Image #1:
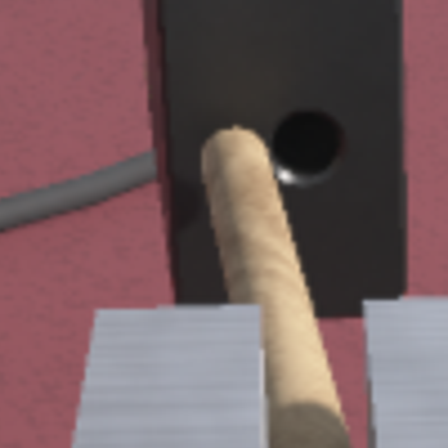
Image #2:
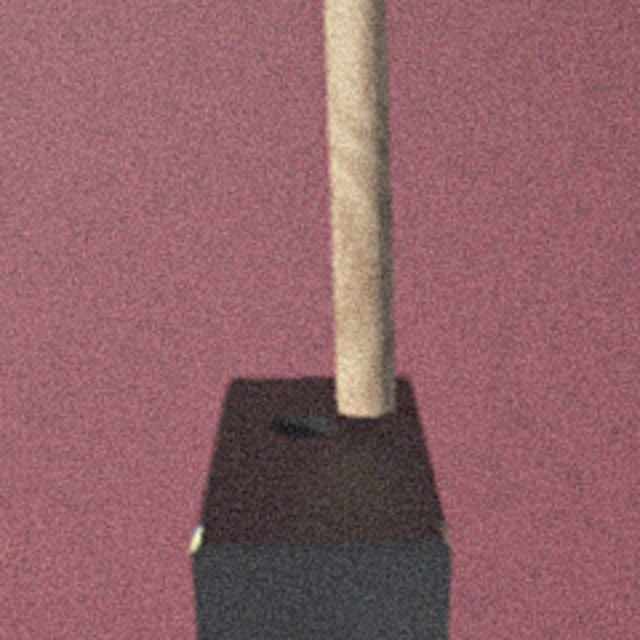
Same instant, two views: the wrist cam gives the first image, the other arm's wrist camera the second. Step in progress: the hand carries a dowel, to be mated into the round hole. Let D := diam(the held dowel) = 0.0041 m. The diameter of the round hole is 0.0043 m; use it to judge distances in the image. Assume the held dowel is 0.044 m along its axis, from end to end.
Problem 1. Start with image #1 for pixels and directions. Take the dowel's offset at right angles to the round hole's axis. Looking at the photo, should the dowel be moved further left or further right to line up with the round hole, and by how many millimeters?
Further right, 4.5 mm

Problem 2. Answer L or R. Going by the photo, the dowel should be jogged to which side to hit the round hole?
R

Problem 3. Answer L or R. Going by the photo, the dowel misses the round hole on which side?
L

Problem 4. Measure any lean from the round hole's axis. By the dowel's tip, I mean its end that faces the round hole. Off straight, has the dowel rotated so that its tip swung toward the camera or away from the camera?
Toward the camera

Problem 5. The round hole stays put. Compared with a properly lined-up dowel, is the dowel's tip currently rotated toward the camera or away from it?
The tip is rotated 2° toward the camera.
